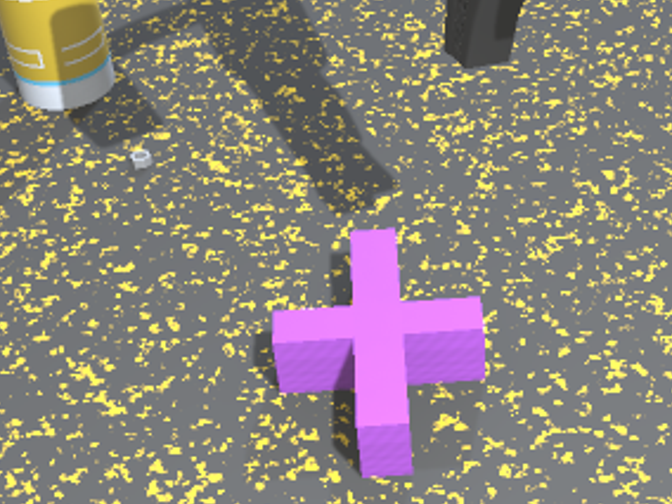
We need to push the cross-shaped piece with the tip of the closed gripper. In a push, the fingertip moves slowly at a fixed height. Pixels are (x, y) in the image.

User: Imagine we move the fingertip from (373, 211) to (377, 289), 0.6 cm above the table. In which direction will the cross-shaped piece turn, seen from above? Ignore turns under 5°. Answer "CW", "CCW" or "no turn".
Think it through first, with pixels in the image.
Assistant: In the image, it goes mostly down.
The center of mass is at (379, 345). Projected to the push's height, it's at (381, 360).
The push's line passes through the center of mass.
Pushing down, through the center of mass, slides it with almost no turn.
Answer: no turn
